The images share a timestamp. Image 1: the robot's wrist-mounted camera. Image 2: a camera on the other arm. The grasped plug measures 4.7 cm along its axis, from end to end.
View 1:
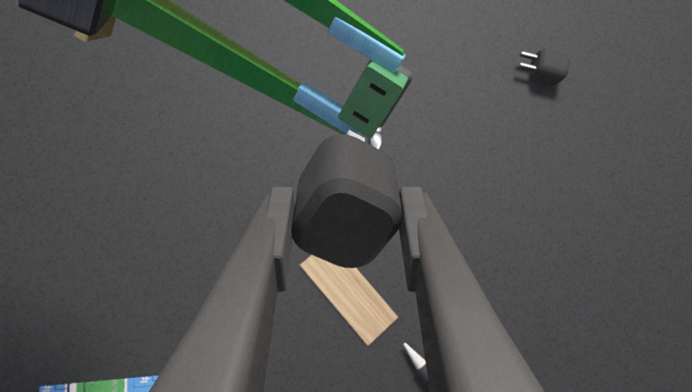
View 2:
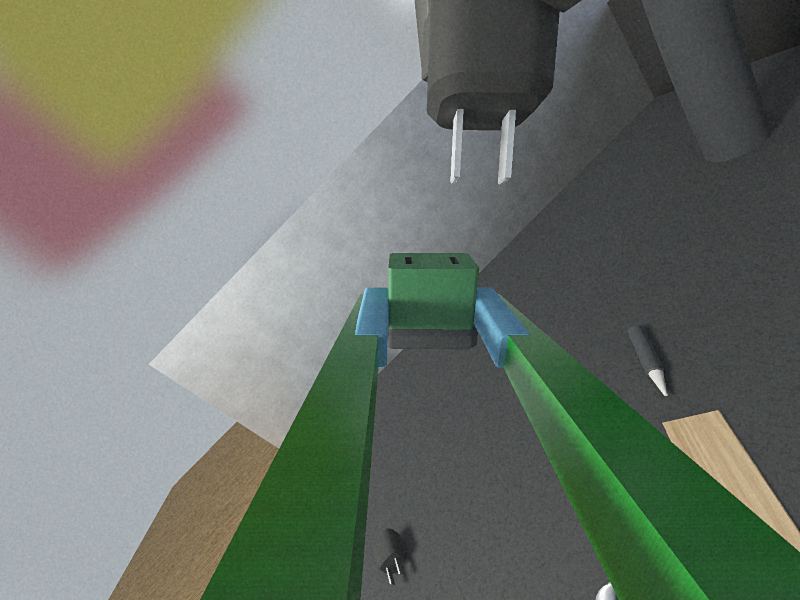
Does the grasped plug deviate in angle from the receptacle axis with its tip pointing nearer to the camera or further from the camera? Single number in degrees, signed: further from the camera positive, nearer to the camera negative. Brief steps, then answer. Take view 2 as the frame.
If it were straight, the grasped plug would be seen about 87° from end-on
It's seen about 103° from end-on
Its rear end leans 103 - 87 = 16° further from the camera, so its tip points nearer to the camera
So: -16
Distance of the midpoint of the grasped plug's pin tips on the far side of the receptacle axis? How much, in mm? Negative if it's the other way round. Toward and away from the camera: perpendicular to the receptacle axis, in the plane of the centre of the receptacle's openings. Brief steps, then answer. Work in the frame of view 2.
View 2: tip at [479, 181], receptacle at [431, 260]
View 1: tip at [346, 149], receptacle at [369, 103]
Let g be the gap along the axis, d the offset away from view 2's camera, and s the offset to the right in view 2
s ≈ 11.3 mm
In view 2 it looks 20.7 mm out along the axis: 0.96 g + 0.27 d - 0.02 s = 20.7
In view 1 it looks 2.9 mm across the axis (right is positive): 1.0 d - 0.09 s = 2.9
Solving: g = 20.7 mm, d = 3.9 mm
So: 3.9
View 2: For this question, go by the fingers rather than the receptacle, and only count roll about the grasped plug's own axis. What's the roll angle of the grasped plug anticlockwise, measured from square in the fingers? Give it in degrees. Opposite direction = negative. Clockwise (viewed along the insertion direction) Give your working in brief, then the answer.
Across its tip, its midline runs from [452, 180] to [506, 182]
Square in the fingers, that would run from [457, 177] to [499, 185]
So it's rolled about 30° clockwise
So: -30
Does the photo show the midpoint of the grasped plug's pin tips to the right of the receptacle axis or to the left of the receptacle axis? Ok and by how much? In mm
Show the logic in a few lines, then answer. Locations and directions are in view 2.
Tip at [479, 181], receptacle at [431, 260]
Gap along the axis ≈ 20.6 mm
Pushed straight in, it lands at [472, 258]
Its miss has a component of 40.4 px to the right
Scale that way ≈ 3.59 px/mm
Offset = 40.4 / 3.59 = 11.3 mm
So: Right, 11.3 mm
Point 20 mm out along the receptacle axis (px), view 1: [358, 118]
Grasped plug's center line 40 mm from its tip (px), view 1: [346, 217]
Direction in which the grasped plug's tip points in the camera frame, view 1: [0.00, -0.57, 0.82]
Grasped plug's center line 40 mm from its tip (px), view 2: [489, 10]
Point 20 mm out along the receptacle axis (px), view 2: [434, 184]
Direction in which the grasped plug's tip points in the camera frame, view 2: [-0.03, 0.99, 0.13]
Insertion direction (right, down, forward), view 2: [0.00, 0.92, 0.39]
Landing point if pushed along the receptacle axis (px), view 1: [358, 131]
